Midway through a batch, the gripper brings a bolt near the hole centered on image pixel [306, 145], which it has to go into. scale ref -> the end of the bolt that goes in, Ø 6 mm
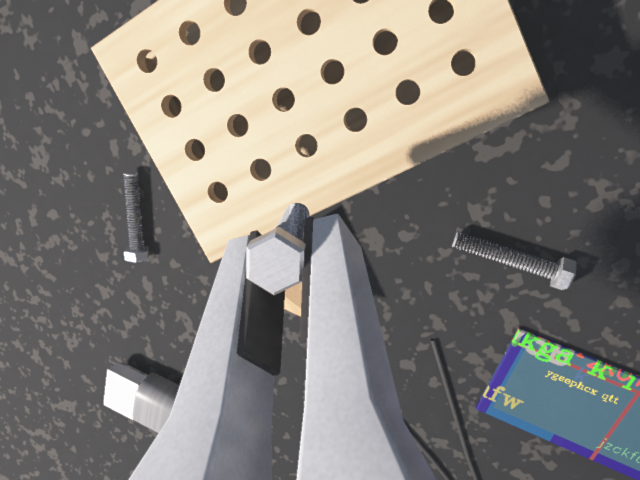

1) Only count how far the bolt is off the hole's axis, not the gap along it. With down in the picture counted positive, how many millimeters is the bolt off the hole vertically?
14.4 mm

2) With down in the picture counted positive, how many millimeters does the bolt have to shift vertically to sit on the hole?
-14.4 mm

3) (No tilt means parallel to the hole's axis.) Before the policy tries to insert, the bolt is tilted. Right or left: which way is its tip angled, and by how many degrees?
Left, 8 degrees

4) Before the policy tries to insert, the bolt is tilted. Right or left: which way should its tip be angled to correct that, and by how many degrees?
Right, 8 degrees

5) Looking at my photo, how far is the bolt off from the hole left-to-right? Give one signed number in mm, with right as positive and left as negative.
+3.5 mm

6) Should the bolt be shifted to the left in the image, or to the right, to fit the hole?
It should be shifted to the left.

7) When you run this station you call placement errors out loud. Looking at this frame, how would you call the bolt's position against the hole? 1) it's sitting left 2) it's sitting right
2
